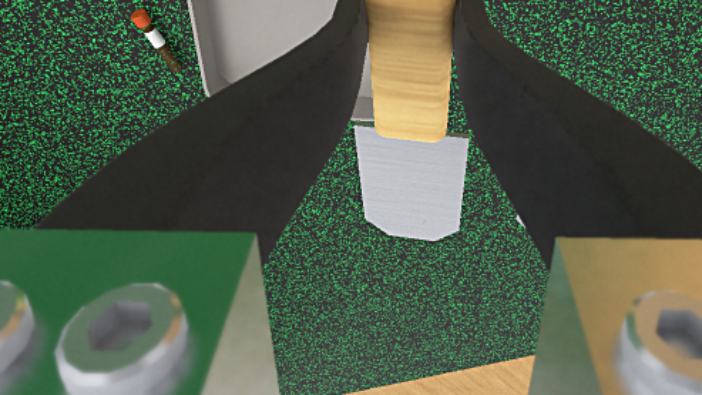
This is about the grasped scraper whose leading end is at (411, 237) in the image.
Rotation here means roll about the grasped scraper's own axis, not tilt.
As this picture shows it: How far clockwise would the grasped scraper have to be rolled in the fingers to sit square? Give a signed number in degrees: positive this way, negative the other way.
-8

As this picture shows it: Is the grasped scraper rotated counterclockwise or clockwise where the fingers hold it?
Clockwise

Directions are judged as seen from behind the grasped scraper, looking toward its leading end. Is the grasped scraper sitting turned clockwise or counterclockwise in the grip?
Clockwise
